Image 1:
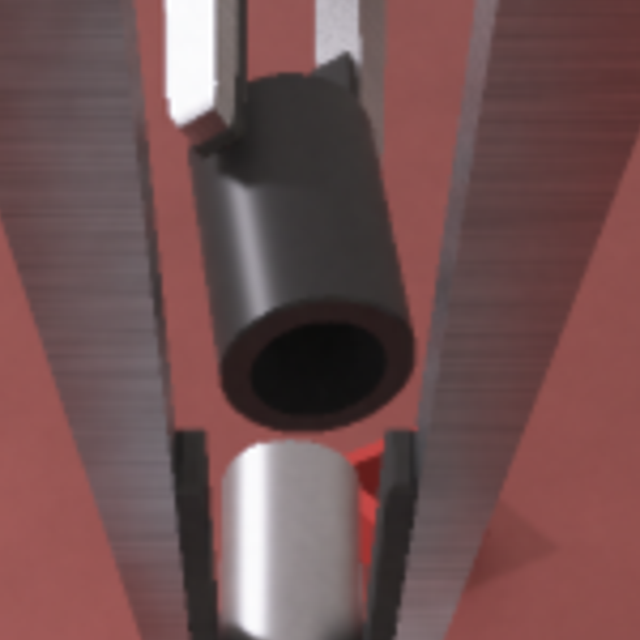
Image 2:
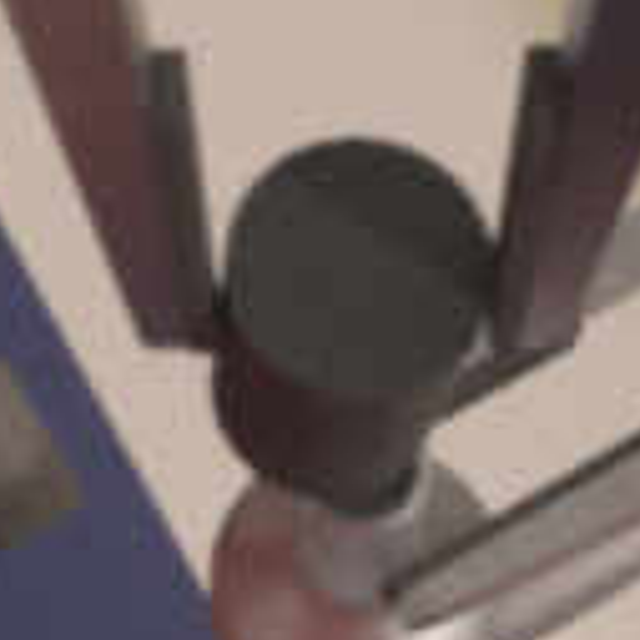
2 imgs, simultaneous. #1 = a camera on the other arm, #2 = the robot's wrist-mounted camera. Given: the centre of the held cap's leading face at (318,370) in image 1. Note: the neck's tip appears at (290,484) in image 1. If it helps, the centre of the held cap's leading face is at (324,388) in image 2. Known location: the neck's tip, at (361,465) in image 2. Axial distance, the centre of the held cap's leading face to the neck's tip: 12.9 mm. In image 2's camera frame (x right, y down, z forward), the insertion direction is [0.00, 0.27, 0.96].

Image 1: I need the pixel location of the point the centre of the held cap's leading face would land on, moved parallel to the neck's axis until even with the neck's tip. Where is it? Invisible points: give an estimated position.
(320,498)
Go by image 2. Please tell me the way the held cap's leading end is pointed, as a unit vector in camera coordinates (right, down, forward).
[-0.09, 0.18, 0.98]
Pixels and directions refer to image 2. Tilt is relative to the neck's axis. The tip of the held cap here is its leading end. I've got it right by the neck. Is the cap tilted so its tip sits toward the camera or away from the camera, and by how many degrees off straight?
Tip away from the camera, 5°
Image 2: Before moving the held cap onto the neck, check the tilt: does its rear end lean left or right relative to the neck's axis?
Right
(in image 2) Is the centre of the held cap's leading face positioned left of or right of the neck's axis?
Left
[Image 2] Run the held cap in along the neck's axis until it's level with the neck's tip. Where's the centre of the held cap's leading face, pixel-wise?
(325,453)
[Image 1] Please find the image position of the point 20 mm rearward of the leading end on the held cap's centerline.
(286,186)
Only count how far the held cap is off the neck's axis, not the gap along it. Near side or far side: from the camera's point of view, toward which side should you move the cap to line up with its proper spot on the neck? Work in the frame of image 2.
Near side
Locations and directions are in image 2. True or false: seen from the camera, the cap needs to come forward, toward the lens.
True
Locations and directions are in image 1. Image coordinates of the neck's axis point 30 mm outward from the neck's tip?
(290,199)
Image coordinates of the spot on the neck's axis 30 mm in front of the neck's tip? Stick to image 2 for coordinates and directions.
(366,296)
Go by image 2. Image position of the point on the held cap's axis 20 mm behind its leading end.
(353,289)
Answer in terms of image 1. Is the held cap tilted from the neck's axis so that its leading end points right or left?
Right
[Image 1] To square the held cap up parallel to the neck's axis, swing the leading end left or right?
Left
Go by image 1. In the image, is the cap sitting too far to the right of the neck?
Yes
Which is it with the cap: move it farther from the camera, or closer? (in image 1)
Move it closer to the camera, 1.8 mm.
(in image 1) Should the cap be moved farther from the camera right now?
No
